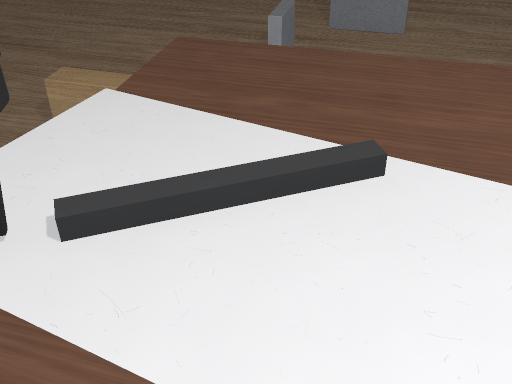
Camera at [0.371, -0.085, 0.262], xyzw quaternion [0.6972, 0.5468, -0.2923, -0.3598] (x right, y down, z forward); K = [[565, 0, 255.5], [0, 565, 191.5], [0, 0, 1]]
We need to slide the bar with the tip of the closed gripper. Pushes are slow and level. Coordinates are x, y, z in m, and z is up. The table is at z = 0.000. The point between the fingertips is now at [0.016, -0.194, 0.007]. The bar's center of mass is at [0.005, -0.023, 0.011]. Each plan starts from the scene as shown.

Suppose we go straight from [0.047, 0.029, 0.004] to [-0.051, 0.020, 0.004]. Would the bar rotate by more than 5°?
Yes

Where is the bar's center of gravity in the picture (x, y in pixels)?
[230, 186]

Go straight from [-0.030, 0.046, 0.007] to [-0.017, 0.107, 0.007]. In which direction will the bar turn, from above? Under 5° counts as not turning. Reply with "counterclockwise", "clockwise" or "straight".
straight

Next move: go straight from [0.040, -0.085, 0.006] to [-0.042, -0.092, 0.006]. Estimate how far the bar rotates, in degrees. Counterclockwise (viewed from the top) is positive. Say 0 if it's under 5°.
-28

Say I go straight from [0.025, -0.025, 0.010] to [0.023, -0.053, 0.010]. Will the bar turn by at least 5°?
No.

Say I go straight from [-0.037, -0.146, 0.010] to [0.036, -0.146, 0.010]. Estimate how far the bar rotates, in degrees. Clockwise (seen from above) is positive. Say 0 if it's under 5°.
-13

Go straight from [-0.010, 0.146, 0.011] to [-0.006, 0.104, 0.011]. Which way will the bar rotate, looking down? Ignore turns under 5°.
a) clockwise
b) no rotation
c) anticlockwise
b

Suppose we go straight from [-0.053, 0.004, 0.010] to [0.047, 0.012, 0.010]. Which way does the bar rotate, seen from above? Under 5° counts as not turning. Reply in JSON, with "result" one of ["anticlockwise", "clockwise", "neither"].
{"result": "clockwise"}
